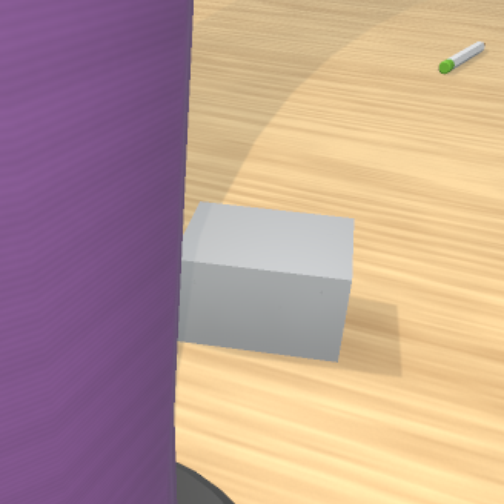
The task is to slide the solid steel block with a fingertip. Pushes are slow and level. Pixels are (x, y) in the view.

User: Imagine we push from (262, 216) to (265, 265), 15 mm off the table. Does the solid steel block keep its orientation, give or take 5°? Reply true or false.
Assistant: true
